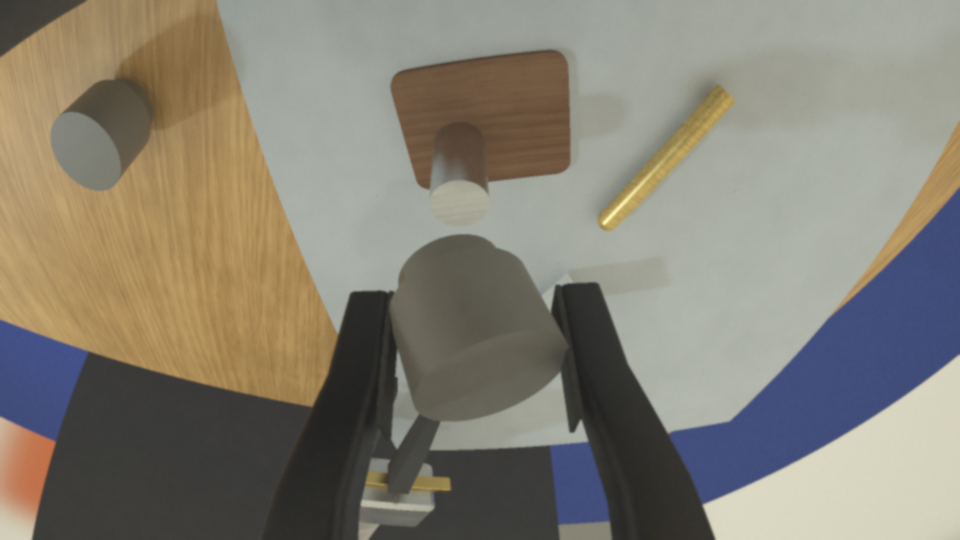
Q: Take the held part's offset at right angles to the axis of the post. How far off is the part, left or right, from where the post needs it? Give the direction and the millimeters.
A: 2.5 mm left
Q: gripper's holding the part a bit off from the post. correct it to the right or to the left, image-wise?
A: to the right
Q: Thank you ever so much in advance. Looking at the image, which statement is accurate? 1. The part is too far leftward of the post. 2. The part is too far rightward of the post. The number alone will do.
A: 1
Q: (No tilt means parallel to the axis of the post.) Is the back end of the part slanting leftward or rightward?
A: It slants rightward.
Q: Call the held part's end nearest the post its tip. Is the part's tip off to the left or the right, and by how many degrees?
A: The left, 17°
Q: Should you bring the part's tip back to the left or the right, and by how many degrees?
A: The right, 17°
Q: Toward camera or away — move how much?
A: 2.6 mm away from the camera.
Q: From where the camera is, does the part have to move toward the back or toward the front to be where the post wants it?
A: back
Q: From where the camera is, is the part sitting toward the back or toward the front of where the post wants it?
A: front
